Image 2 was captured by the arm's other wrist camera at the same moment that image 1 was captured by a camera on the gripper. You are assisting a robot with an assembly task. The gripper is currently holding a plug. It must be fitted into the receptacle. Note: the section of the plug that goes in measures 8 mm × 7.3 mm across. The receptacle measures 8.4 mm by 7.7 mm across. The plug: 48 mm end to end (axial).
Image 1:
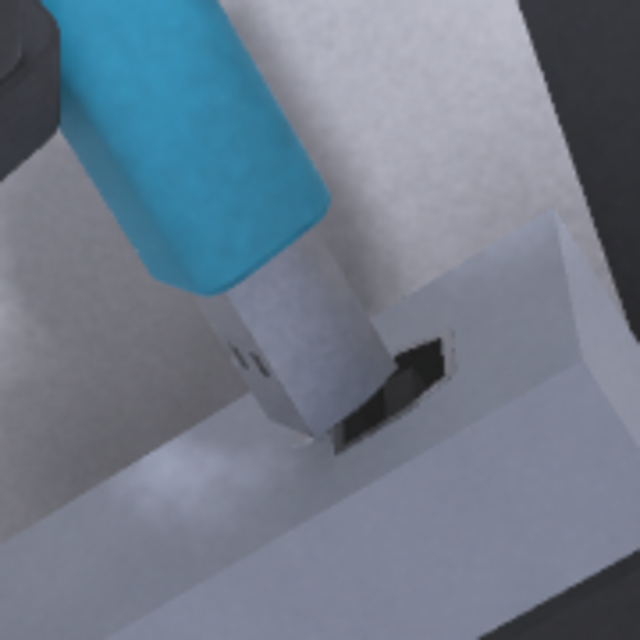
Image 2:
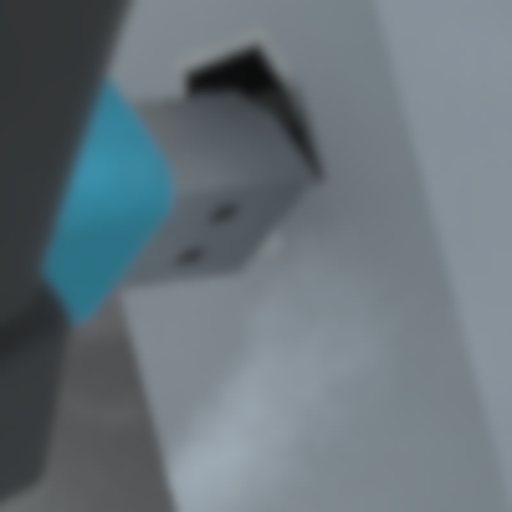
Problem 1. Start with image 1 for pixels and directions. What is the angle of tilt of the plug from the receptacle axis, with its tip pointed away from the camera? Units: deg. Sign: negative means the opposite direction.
-1.0
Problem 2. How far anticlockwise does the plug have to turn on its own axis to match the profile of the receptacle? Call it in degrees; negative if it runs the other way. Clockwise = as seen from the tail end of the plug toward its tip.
-27.4
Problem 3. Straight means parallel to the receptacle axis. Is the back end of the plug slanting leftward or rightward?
It slants rightward.
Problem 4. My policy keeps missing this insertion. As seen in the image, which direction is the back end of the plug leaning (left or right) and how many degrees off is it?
Right, 3.4 degrees
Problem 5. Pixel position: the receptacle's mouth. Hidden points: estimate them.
[393, 386]
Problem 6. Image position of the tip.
[337, 398]
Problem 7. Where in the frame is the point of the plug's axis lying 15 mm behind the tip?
[219, 203]
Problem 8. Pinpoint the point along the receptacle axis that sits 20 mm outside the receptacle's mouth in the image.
[222, 136]
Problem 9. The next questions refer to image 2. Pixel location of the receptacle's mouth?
[239, 122]
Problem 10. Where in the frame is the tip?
[246, 175]
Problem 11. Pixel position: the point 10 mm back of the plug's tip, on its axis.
[113, 190]
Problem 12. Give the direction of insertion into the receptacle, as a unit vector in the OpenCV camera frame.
[0.76, -0.17, 0.62]
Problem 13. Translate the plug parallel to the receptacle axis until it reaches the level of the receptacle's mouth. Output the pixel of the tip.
[267, 172]
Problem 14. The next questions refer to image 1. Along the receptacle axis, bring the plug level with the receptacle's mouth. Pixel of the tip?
[352, 419]
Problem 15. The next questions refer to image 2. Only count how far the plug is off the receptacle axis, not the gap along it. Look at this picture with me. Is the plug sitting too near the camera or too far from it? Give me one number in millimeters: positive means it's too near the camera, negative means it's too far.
+1.5 mm
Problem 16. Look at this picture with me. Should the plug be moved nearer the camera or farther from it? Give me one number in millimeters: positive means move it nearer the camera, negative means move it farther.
-1.5 mm
